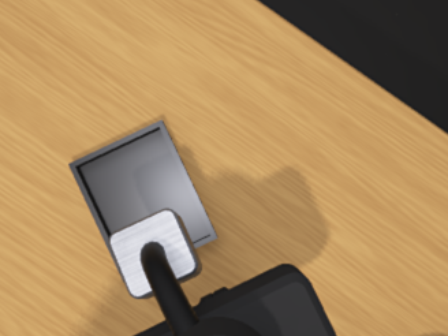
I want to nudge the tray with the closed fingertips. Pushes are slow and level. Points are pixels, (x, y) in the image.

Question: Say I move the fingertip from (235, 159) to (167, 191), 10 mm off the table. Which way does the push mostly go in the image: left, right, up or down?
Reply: left

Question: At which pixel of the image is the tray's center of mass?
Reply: (144, 200)

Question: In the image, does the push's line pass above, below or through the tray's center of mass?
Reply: Through it

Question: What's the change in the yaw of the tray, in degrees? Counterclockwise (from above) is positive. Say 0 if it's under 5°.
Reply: 0
